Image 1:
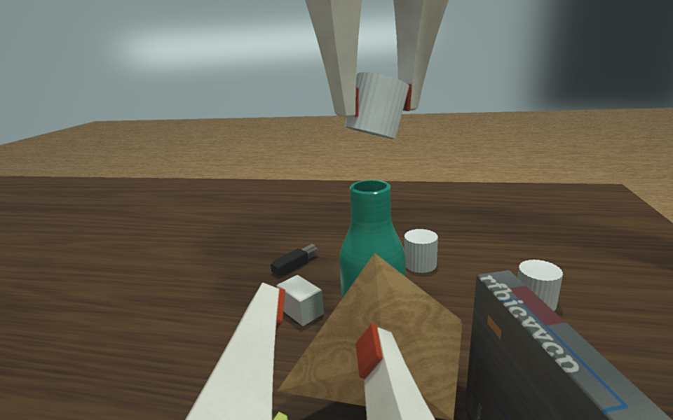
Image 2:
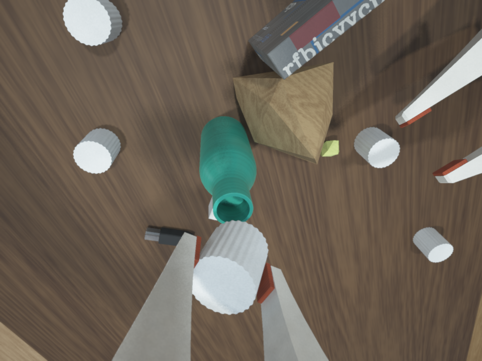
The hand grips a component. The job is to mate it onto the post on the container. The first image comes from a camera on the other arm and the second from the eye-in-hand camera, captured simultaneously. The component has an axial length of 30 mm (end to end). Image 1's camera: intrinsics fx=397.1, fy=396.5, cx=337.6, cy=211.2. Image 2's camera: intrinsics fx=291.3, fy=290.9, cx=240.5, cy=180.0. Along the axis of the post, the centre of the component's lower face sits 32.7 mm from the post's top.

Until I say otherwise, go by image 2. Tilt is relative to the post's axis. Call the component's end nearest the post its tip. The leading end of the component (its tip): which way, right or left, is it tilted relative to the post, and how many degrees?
Right, 19°
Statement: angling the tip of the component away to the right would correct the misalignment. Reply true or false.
false
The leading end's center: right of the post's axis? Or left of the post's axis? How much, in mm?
right, 0.6 mm
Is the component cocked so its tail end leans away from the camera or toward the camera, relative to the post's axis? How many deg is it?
toward, 11°
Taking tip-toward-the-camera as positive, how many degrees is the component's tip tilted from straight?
-11 degrees
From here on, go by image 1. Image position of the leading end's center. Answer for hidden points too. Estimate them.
(369, 132)
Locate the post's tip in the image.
(370, 186)
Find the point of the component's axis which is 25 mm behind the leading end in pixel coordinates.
(380, 89)
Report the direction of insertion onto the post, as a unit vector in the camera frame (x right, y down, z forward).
[0.06, 0.92, 0.39]
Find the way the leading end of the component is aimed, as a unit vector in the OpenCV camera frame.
[-0.24, 0.96, 0.16]
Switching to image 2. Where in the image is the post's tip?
(233, 210)
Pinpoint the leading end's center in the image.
(239, 246)
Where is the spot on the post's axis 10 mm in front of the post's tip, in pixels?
(234, 220)
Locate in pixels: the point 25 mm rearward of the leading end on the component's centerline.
(224, 278)
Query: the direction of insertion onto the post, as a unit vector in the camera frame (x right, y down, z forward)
[-0.10, -0.50, 0.86]
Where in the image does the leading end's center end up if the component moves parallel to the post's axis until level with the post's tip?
(234, 208)
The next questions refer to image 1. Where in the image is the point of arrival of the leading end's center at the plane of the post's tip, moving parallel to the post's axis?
(371, 186)
